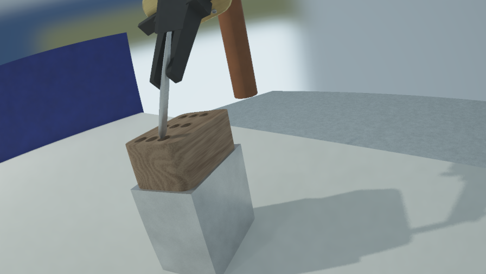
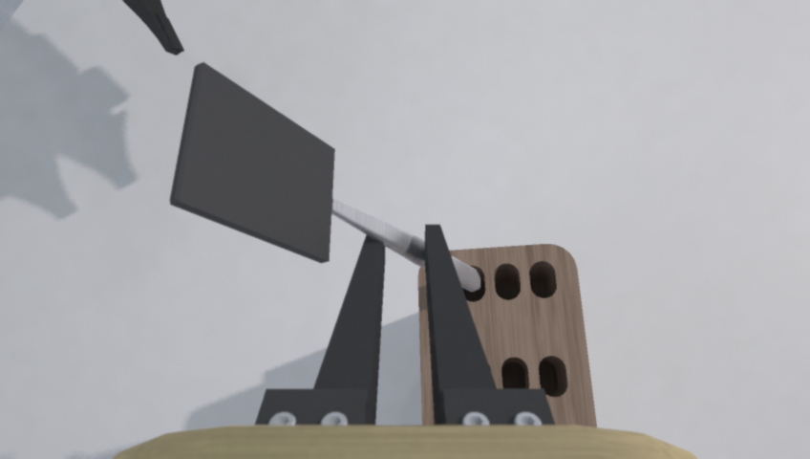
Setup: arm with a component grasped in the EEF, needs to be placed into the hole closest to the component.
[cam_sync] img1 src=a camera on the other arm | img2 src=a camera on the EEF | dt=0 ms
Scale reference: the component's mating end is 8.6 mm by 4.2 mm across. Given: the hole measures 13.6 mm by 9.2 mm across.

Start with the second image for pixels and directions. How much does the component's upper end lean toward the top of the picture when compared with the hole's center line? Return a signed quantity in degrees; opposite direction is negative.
4

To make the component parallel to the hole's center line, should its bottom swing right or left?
left

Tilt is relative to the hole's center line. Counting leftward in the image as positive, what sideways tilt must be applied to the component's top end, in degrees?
-23°

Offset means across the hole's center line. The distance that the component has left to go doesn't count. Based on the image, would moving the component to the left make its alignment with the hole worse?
No

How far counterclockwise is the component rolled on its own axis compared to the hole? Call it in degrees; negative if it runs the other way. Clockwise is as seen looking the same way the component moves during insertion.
1
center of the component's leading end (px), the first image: [162, 136]
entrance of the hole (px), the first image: [164, 138]
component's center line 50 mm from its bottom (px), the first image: [165, 74]
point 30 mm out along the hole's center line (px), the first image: [155, 100]
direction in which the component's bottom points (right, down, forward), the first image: [-0.17, 0.85, 0.49]
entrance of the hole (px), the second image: [472, 283]
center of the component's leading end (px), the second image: [477, 282]
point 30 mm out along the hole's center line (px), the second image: [466, 265]
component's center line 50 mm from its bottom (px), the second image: [400, 241]
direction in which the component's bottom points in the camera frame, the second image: [0.55, 0.32, 0.77]
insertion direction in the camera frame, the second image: [0.18, 0.29, 0.94]
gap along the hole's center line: 1 mm
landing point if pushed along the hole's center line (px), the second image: [477, 283]
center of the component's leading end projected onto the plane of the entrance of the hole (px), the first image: [162, 138]

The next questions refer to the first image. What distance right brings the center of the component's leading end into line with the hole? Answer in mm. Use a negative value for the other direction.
1
